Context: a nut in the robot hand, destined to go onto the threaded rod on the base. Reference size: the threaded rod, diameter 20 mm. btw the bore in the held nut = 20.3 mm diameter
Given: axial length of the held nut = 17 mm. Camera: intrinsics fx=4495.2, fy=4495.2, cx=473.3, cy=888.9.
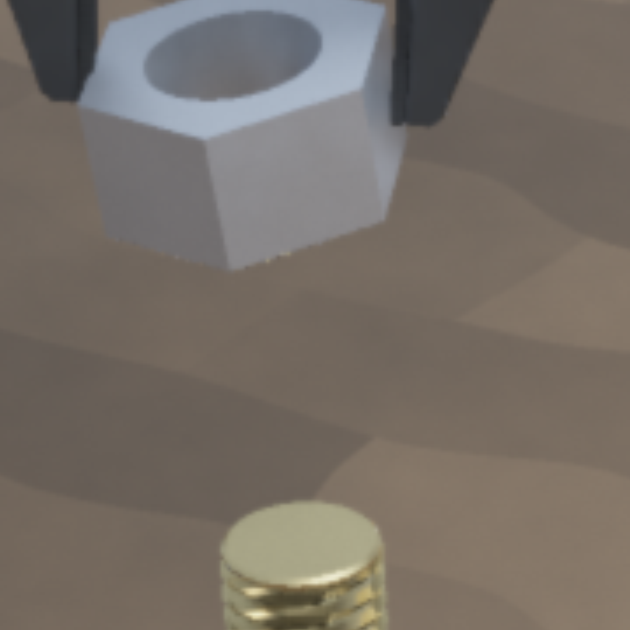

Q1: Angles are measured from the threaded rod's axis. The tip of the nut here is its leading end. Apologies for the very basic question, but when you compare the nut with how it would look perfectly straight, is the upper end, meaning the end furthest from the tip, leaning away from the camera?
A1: No
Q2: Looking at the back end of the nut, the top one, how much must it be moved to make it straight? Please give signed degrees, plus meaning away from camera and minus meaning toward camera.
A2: +3°
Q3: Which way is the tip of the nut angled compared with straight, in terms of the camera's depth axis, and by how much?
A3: Away from the camera, 3°
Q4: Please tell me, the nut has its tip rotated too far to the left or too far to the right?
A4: Too far to the right.
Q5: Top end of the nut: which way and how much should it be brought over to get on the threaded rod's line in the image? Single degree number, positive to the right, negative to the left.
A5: 6°
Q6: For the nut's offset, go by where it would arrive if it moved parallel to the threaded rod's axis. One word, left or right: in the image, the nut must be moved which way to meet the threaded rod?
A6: right
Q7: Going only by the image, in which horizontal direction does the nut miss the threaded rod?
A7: Leftward
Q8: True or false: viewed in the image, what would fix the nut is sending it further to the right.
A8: True
